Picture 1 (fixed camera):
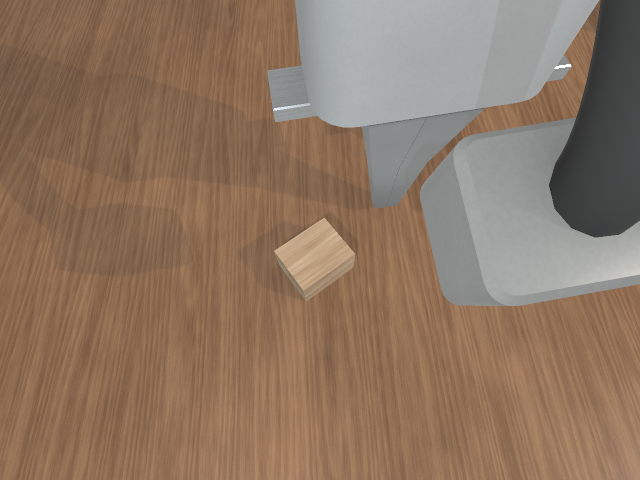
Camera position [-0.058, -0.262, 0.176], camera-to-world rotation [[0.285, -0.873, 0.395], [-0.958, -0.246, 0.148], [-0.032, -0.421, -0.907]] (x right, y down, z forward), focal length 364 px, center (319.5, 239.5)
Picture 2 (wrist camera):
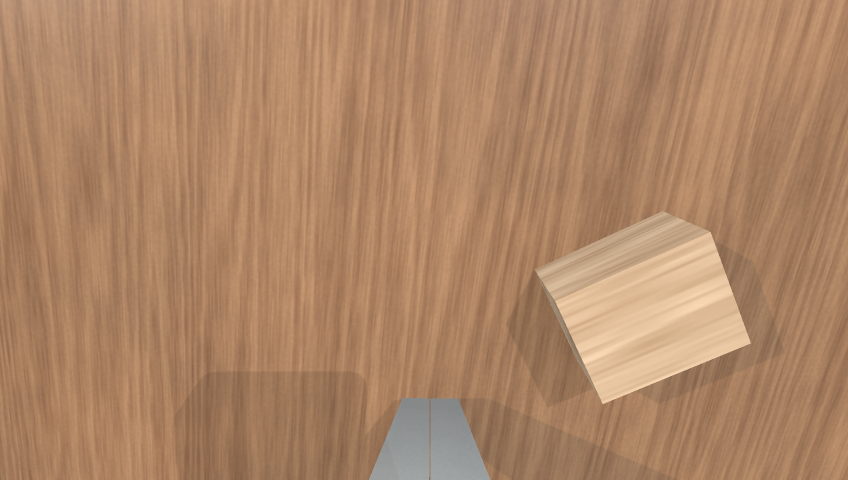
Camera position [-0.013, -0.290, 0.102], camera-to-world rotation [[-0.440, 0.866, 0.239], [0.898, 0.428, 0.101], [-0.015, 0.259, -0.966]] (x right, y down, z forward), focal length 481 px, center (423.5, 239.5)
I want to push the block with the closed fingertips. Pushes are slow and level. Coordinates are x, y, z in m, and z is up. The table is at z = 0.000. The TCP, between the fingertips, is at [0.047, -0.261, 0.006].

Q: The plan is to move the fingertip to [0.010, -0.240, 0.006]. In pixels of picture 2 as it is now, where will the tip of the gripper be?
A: [593, 315]

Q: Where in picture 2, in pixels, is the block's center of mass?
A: [633, 303]

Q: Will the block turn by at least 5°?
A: No.
